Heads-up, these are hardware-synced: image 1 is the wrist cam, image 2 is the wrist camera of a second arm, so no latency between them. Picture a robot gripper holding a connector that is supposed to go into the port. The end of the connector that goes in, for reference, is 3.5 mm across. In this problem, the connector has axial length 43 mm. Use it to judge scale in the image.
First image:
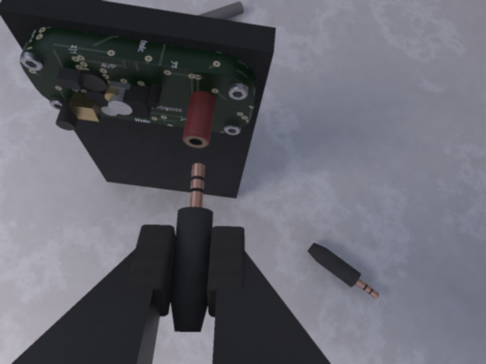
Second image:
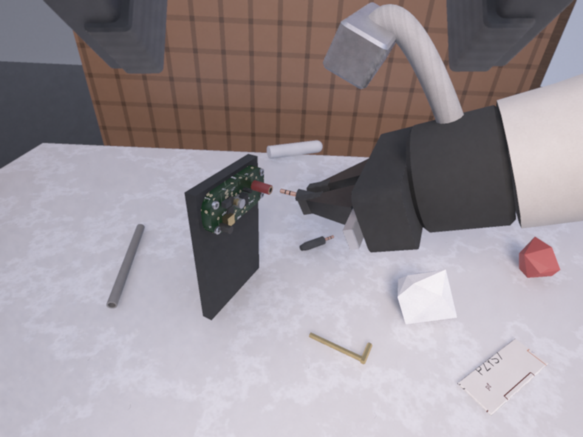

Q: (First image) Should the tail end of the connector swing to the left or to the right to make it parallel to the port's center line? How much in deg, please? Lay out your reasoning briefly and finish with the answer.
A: Tip at (198, 164)
30 mm back along its center line: (191, 274)
If it were straight, that would be at (180, 273)
The difference has a component of 10.7 px to the right
At about 4.09 px/mm, that's 10.7 / 4.09 = 2.6 mm
Its tail end leans asin(2.6 / 30) = 5° that way, so its tip points to the left
So: 5° left
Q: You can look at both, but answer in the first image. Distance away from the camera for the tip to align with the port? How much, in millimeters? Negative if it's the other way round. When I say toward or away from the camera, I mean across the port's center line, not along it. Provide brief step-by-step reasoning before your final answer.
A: The first image: tip at (198, 164), port at (195, 141)
The second image: tip at (280, 190), port at (270, 190)
Let g be the gap along the axis, d the offset away from the first image's camera, and s the offset to the right in the first image
s ≈ 1.8 mm
In the first image it looks 6.0 mm out along the axis: 0.88 g + 0.48 d = 6.0
In the second image it looks -1.7 mm across the axis (down is positive): 0.88 d - 0.47 s = -1.7
Solving: g = 7.3 mm, d = -1.0 mm
So: 1.0
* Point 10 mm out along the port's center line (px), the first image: (190, 173)
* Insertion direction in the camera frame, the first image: [0.10, -0.91, 0.39]
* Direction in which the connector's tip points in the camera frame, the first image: [0.01, -0.92, 0.39]
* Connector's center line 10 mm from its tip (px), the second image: (292, 193)
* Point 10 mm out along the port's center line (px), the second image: (282, 193)
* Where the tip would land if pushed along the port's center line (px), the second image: (271, 188)
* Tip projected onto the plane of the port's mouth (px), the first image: (202, 141)
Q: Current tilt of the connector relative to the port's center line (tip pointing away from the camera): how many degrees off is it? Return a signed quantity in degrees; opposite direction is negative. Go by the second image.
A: -4
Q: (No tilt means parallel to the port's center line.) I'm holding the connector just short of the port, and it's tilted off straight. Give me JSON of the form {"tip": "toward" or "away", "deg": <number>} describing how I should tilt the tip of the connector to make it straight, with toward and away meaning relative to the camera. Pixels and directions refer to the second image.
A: {"tip": "away", "deg": 4}
